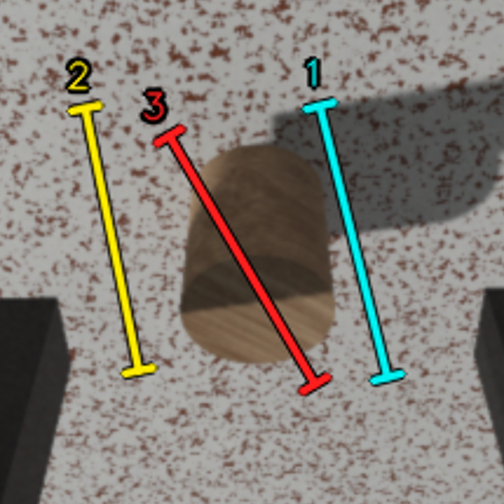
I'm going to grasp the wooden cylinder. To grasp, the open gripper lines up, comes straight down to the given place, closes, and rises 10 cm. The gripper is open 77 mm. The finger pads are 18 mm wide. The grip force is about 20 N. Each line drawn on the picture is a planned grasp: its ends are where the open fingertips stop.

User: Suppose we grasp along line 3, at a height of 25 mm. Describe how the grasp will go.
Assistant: It's held firmly, and lifts cleanly.
